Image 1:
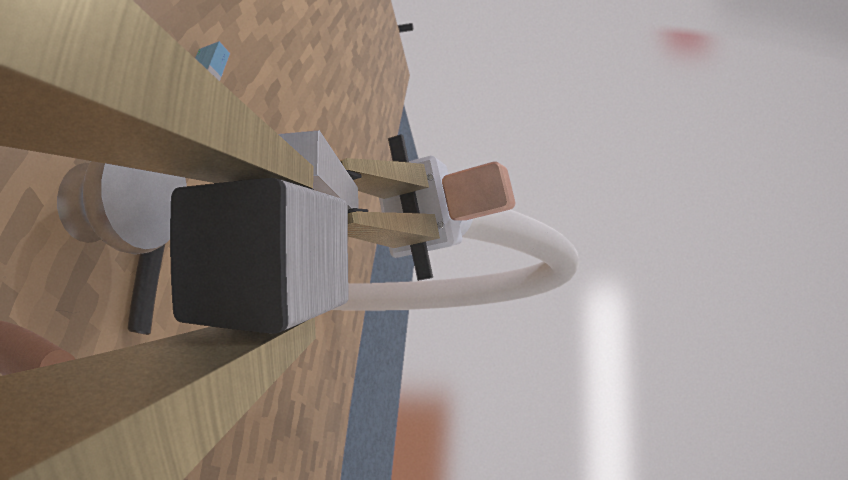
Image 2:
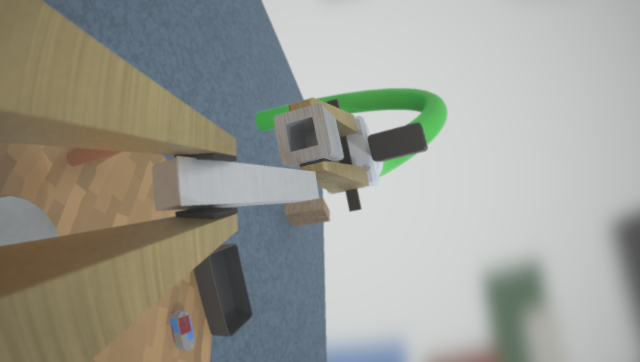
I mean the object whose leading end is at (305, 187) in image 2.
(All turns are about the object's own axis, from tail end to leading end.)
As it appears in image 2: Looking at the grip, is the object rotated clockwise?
no

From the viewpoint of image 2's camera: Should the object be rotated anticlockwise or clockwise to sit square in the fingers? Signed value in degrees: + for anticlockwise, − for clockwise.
-10

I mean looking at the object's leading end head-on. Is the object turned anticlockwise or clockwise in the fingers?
clockwise
